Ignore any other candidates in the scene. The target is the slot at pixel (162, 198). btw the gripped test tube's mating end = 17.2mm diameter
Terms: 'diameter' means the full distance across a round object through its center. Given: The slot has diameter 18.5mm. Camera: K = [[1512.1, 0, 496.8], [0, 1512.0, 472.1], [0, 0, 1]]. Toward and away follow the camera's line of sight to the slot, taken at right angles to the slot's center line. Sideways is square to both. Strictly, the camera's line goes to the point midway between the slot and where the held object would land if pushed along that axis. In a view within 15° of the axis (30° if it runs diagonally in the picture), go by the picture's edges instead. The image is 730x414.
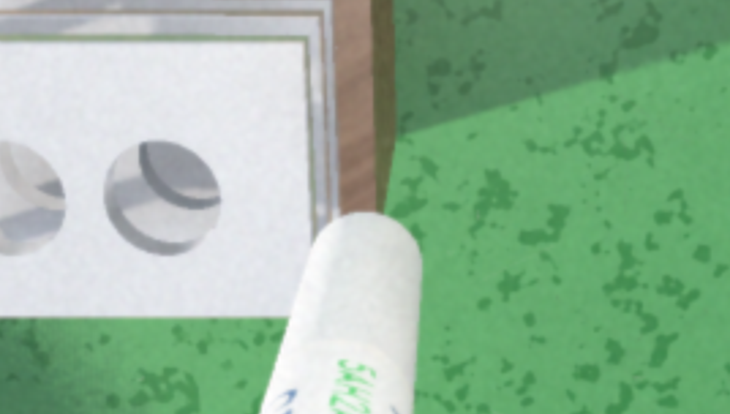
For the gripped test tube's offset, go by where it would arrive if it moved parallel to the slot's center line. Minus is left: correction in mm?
-32.6 mm

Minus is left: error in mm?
32.6 mm
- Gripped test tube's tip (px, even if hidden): (366, 265)
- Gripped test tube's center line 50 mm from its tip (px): (345, 381)
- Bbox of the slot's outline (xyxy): [103, 140, 221, 255]
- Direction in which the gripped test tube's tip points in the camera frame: [-0.03, -0.41, 0.91]
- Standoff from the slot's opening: 9.9 mm
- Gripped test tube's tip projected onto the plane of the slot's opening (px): (369, 247)
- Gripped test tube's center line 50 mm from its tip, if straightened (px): (345, 381)
